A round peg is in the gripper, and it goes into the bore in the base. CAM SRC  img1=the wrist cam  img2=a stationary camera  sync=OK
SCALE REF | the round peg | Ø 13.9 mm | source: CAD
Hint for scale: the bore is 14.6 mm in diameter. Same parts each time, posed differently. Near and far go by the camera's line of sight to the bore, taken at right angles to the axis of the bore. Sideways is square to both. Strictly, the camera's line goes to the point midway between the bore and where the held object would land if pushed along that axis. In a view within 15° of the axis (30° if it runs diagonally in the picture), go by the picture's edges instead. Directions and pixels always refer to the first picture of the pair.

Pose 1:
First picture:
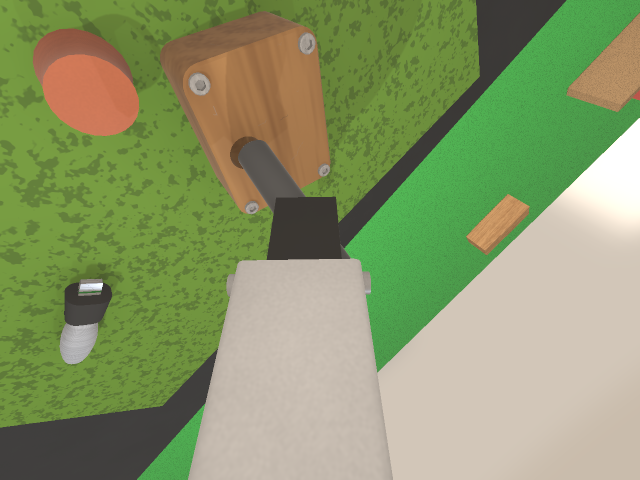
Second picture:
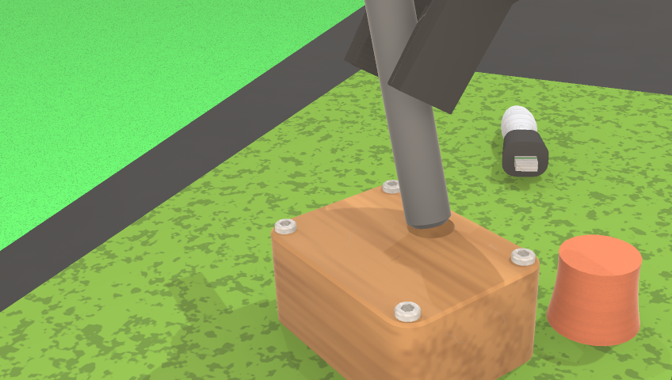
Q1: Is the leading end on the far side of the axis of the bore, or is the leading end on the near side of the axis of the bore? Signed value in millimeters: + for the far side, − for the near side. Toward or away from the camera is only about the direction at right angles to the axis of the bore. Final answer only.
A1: -0.7

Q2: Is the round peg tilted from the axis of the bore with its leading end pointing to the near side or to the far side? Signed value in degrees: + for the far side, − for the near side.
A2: -15

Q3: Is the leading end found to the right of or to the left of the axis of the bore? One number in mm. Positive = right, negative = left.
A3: +2.1
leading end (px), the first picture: [251, 151]
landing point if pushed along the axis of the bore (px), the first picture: [249, 148]

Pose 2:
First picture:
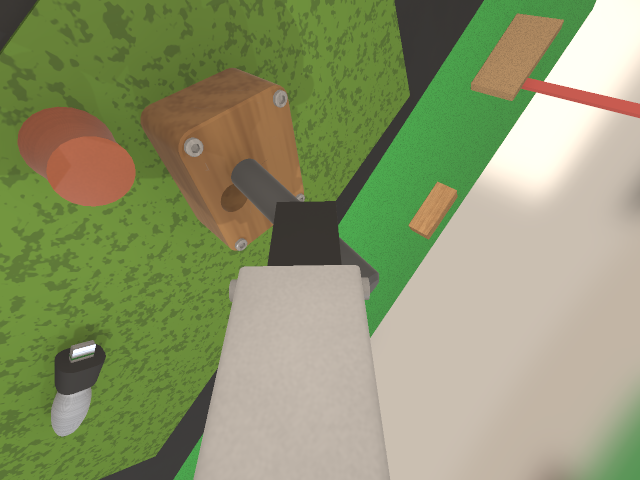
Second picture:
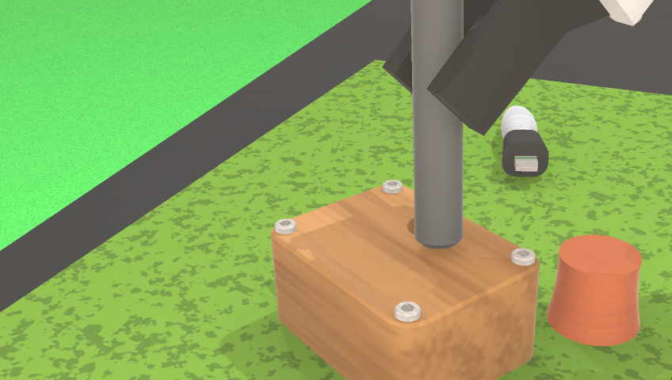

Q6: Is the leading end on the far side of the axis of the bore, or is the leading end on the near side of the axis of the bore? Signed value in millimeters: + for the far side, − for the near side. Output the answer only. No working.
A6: -7.2

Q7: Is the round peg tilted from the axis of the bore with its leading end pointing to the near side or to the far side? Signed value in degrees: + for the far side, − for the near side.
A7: -4

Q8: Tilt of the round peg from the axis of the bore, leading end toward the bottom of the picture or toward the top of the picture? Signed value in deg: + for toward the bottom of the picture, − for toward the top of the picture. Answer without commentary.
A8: -8

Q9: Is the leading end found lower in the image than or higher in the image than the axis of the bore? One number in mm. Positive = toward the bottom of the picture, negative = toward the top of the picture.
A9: -11.8
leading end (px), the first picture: [243, 171]
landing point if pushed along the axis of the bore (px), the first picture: [240, 168]

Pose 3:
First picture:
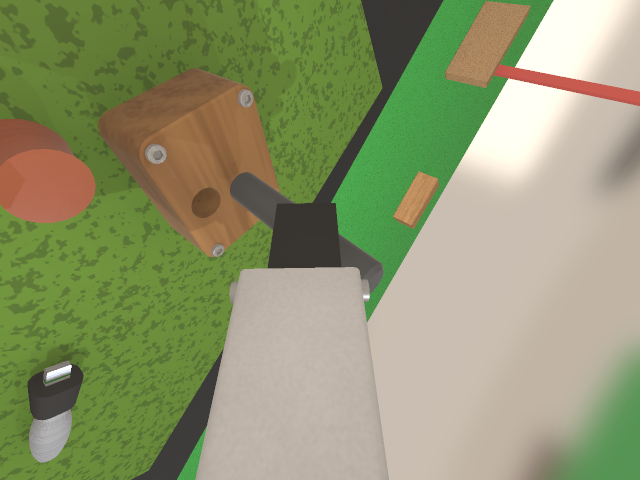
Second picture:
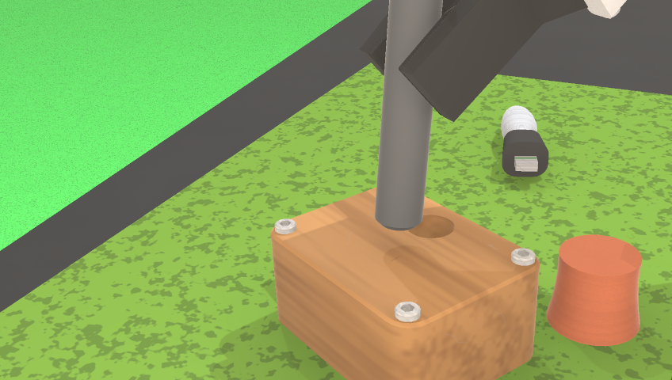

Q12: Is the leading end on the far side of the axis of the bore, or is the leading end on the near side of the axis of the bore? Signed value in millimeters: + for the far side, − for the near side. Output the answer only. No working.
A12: +3.9

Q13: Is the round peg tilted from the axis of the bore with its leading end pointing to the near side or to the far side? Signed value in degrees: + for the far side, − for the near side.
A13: +3

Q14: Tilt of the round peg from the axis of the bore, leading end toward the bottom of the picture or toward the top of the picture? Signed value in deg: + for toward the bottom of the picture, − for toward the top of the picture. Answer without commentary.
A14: -5

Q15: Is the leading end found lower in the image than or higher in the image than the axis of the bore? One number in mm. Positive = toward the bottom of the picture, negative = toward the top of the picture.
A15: -14.9
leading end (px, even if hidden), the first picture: [241, 185]
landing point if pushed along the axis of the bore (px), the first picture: [230, 178]

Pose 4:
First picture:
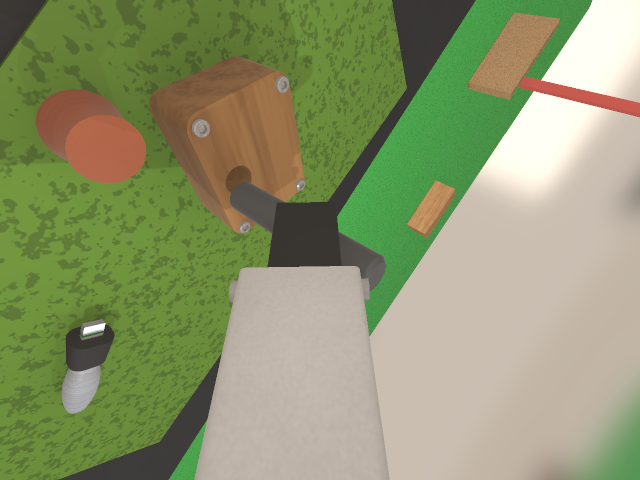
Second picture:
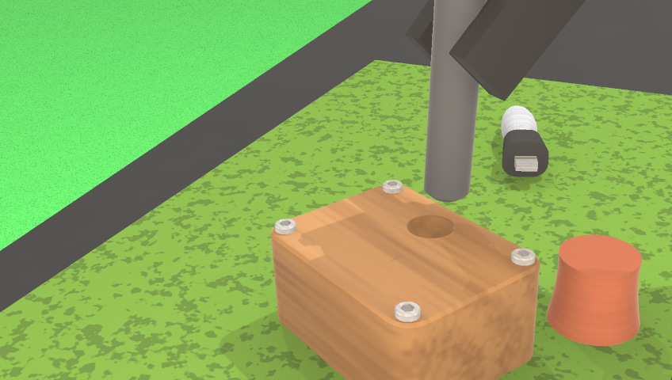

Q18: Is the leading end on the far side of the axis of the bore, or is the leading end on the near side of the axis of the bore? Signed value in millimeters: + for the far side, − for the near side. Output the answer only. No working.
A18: -2.9

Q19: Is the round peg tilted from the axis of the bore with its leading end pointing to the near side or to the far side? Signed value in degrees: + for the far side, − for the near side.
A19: +4

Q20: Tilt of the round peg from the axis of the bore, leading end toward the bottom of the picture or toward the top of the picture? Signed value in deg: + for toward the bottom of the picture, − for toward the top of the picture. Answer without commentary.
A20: +3

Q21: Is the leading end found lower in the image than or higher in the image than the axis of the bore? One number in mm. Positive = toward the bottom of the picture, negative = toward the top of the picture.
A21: +5.1
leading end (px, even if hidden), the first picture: [241, 195]
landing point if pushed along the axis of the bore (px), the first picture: [228, 186]

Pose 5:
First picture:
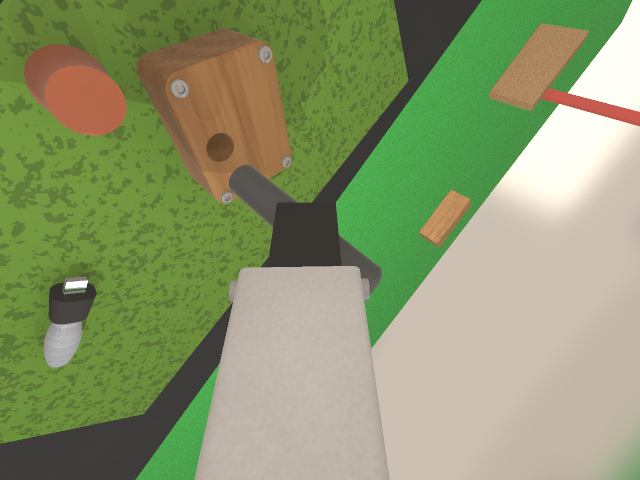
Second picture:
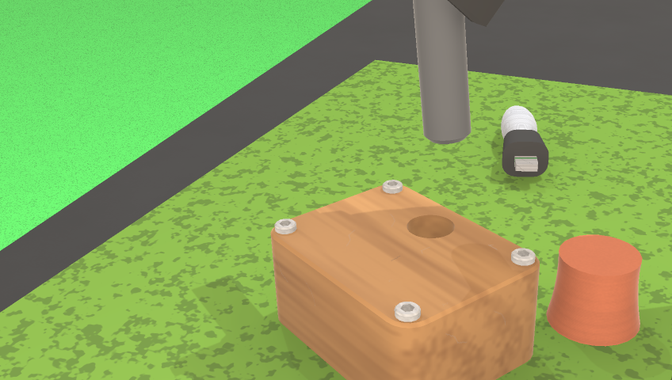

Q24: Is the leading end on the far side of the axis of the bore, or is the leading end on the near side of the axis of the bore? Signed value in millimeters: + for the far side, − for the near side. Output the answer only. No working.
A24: -3.1

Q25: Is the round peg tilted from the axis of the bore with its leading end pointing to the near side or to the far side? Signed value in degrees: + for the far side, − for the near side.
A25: -5

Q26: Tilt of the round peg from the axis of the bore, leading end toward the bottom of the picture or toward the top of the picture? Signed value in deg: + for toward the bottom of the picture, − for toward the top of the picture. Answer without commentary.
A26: -1

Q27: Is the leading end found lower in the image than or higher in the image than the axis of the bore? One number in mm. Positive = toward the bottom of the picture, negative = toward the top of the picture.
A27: +5.2
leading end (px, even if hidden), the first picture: [240, 177]
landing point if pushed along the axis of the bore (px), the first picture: [209, 152]
